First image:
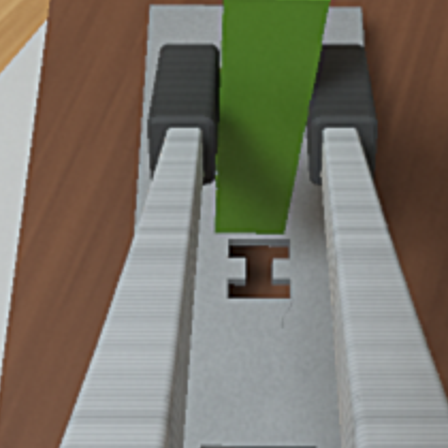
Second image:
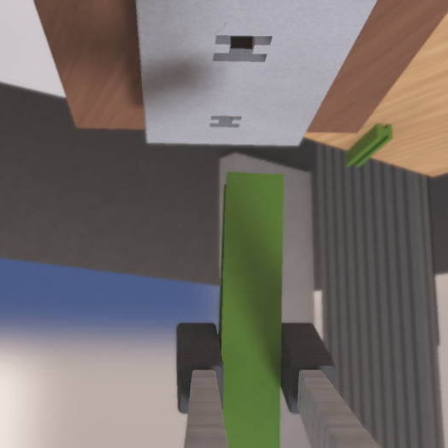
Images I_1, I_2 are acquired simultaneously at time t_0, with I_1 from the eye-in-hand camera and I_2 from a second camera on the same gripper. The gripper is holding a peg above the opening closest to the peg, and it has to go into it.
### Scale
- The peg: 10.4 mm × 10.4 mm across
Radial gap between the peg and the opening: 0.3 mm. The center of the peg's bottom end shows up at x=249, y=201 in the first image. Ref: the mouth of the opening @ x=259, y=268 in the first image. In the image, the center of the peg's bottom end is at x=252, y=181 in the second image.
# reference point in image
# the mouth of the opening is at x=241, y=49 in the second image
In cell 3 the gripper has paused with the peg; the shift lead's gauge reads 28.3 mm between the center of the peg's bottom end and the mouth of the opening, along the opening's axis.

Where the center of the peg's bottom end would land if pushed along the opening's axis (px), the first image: x=248, y=271
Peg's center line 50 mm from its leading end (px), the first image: x=270, y=16
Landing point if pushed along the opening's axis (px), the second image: x=251, y=47
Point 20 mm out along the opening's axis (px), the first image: x=261, y=220
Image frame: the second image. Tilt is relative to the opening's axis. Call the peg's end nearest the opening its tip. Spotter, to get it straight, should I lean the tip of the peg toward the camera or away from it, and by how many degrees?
Toward the camera, 1.8°
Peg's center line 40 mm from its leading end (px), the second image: x=246, y=394
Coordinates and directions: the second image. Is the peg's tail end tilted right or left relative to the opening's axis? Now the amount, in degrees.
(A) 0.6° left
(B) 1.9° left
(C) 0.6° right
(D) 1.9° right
B
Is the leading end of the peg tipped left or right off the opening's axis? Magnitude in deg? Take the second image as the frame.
Right, 1.9°
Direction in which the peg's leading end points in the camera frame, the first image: [-0.06, 0.49, 0.87]
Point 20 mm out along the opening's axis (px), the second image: x=241, y=142
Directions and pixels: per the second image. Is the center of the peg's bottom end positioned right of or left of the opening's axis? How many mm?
Right, 2 mm
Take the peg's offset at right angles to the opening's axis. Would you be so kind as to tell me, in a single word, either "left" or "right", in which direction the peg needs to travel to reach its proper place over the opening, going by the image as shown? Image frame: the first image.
right
